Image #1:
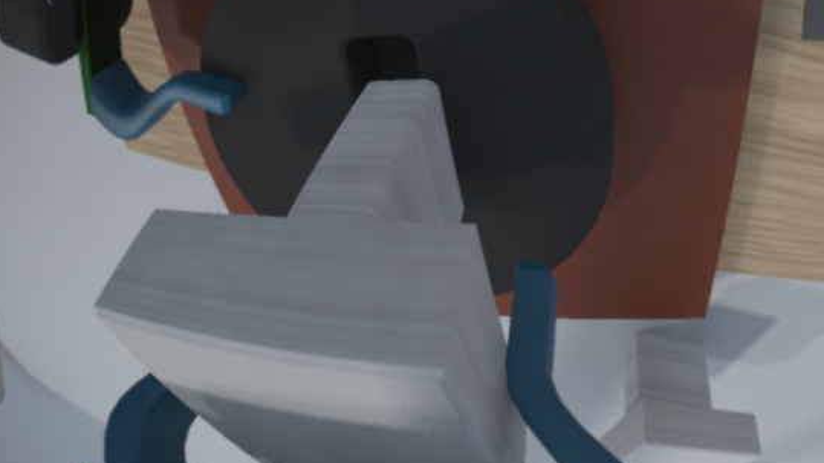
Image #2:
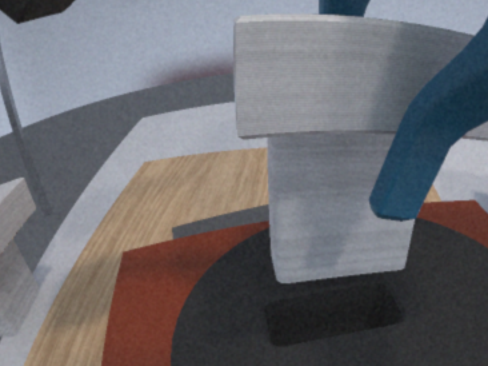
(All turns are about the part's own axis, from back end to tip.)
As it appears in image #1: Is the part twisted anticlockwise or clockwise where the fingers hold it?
clockwise
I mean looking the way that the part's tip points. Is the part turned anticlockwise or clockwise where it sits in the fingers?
clockwise
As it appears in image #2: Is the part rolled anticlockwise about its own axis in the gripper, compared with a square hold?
no
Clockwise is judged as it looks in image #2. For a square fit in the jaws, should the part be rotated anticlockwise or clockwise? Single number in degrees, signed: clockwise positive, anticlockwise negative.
-2
